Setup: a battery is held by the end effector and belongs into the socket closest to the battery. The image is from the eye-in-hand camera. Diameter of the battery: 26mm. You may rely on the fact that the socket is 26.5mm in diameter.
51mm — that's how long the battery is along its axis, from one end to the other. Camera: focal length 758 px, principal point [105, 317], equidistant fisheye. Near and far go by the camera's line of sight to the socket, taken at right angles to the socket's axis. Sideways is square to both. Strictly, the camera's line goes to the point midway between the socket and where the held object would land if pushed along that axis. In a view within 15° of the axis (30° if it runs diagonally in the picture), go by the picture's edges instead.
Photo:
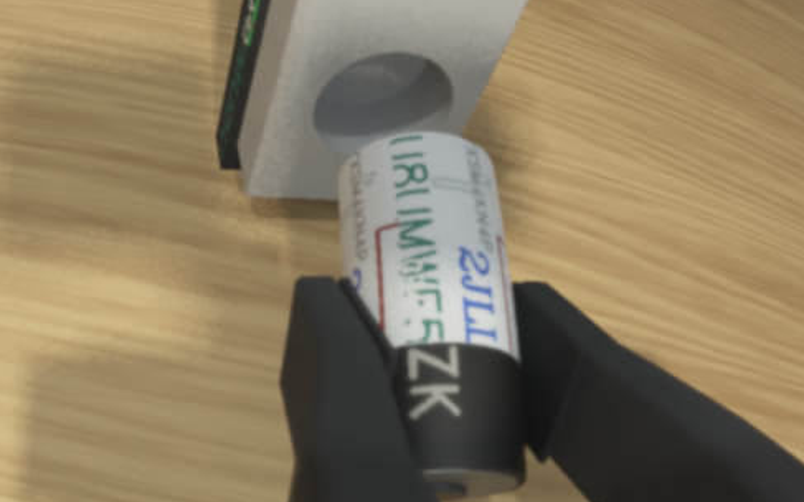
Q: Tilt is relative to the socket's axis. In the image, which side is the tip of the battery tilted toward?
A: Right
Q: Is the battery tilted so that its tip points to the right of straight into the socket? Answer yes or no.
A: yes
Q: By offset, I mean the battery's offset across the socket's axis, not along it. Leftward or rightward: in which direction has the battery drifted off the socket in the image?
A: Rightward
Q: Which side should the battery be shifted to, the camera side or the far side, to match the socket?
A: The far side, 1.6 mm.
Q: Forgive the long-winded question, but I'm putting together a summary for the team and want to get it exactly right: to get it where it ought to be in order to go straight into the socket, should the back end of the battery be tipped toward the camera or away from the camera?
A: Toward
